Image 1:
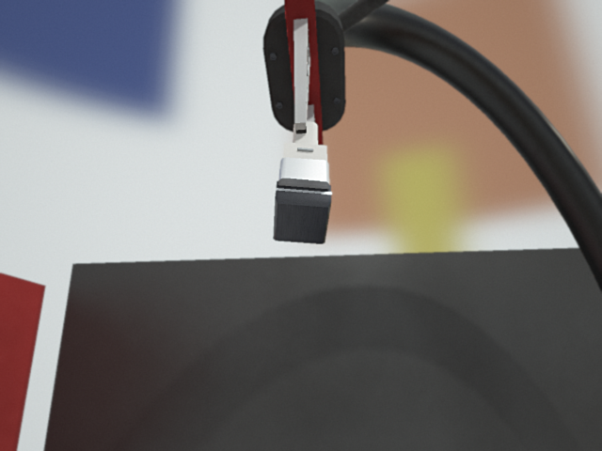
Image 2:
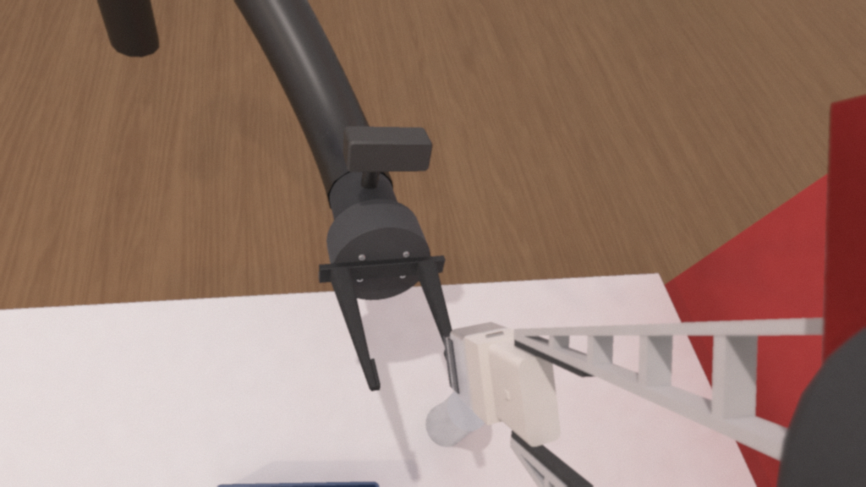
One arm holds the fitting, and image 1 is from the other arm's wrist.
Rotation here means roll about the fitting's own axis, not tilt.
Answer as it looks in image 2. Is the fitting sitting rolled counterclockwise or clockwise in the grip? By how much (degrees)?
counterclockwise, 10°
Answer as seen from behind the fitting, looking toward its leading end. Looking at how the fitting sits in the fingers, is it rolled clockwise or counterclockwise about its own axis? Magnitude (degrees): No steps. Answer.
counterclockwise, 10°
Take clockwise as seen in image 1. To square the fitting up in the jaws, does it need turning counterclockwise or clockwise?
counterclockwise
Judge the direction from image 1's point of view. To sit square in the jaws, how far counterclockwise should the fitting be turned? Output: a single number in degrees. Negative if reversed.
10
